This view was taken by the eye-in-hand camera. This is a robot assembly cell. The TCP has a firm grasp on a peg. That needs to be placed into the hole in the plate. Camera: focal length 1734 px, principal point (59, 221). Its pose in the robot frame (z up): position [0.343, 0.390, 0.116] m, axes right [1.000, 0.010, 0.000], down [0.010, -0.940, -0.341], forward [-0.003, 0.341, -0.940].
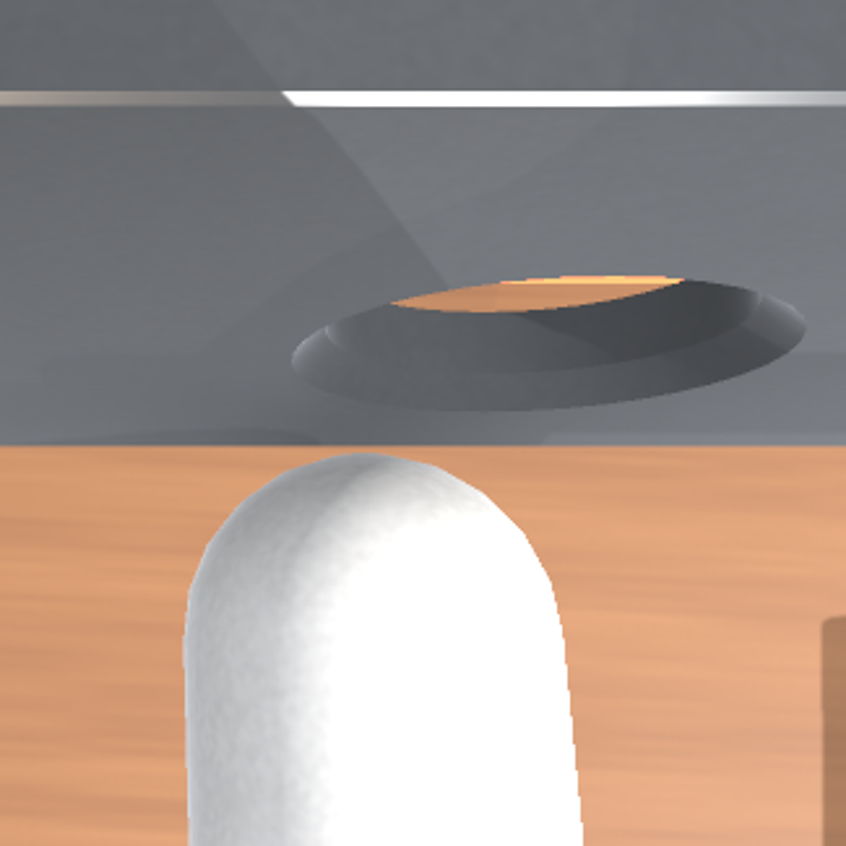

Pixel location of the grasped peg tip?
(358, 460)

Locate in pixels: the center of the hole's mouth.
(540, 353)

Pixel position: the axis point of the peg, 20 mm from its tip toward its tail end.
(378, 779)

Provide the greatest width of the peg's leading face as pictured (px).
72 px

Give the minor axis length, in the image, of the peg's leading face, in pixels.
15 px

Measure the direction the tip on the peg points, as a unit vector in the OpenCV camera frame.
[0.00, -0.94, 0.34]

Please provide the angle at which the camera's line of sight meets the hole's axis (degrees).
75°

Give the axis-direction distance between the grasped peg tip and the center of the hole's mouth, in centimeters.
0.23 cm

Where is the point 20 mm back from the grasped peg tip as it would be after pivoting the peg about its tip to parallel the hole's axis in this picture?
(377, 779)

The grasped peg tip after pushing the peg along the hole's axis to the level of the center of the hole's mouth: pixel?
(356, 426)

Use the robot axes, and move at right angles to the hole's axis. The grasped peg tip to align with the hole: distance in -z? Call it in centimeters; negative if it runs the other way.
-1.81

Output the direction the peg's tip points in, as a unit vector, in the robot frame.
[-0.01, 1.00, 0.00]

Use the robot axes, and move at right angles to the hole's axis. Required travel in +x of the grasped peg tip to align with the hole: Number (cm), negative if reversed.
0.75

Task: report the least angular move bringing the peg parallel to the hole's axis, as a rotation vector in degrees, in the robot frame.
[0, 0, 0]

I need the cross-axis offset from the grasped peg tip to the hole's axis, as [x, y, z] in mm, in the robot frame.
[7.5, 0.1, 18.1]

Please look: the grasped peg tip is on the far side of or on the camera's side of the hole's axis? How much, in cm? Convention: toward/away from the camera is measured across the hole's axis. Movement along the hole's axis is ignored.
Far side, 1.60 cm
